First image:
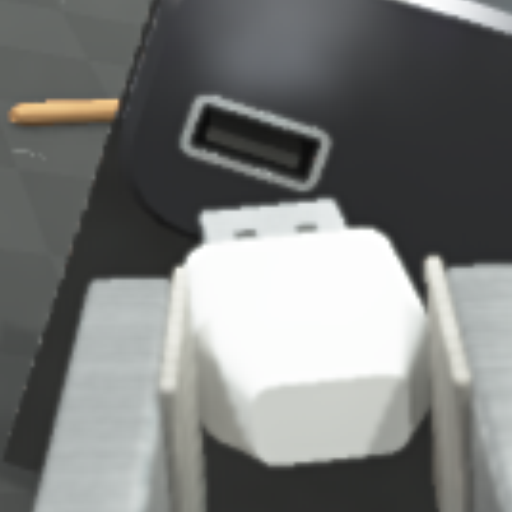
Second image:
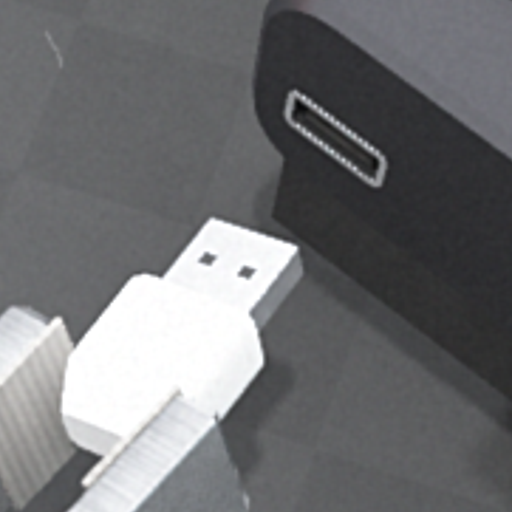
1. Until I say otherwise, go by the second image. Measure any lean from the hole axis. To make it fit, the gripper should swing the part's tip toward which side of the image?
Right
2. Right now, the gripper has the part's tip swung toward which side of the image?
Left
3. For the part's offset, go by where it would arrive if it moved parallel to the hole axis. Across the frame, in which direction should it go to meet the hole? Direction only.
left
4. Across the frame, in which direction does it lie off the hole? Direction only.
right
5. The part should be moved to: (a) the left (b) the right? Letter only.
a
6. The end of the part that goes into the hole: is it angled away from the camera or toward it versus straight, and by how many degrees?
Away from the camera, 7°
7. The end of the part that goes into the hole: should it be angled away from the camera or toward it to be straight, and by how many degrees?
Toward the camera, 7°
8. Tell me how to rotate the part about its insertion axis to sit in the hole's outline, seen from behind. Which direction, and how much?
Clockwise, 22 degrees
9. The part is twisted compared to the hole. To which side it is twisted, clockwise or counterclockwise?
Counterclockwise
